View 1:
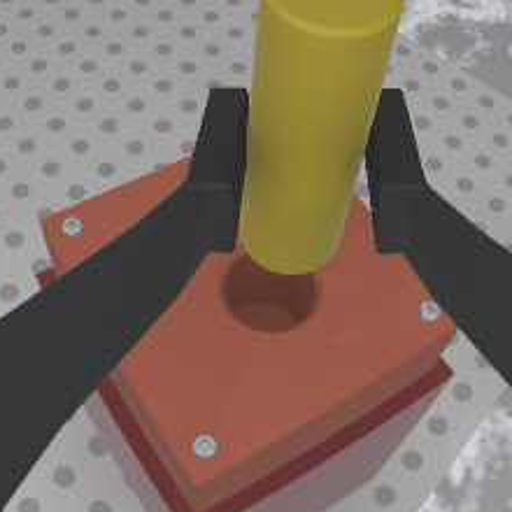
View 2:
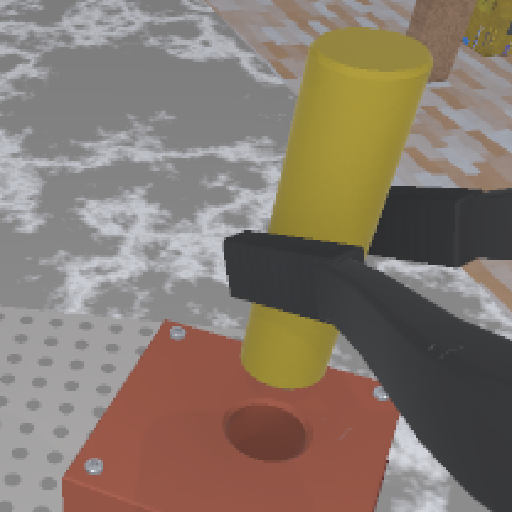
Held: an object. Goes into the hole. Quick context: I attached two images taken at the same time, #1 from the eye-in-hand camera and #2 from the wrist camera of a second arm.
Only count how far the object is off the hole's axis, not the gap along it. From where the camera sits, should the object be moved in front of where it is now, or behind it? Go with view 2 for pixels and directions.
in front

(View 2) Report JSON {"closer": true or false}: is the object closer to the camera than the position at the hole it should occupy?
{"closer": false}

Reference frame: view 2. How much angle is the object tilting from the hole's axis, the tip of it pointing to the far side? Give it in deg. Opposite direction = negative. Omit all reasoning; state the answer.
1

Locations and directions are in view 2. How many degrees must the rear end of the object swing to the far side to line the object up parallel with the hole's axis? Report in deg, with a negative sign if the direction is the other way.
1

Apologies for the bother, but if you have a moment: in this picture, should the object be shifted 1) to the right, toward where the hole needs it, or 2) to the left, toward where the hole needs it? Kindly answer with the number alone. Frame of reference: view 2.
1

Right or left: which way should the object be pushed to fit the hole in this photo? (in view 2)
It should be pushed to the right.

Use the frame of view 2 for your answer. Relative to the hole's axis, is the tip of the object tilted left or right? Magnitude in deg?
0 deg
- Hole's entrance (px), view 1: [271, 286]
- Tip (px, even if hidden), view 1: [289, 232]
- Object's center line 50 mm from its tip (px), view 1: [323, 45]
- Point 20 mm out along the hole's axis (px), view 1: [279, 235]
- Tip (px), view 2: [282, 362]
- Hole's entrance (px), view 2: [267, 428]
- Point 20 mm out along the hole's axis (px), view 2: [286, 361]
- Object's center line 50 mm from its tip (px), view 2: [349, 127]
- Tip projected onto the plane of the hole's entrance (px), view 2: [266, 418]
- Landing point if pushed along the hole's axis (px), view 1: [281, 275]
